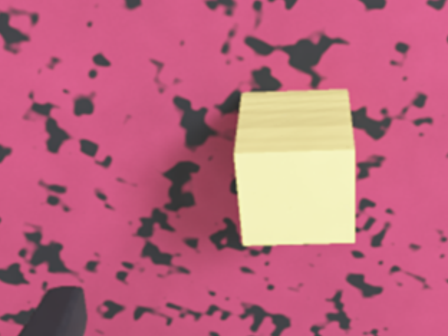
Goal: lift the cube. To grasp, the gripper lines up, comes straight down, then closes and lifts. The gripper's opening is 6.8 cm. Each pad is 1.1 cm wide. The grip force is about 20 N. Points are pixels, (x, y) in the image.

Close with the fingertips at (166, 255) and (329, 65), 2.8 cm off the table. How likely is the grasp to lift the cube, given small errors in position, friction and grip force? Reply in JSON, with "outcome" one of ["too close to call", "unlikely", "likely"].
{"outcome": "unlikely"}
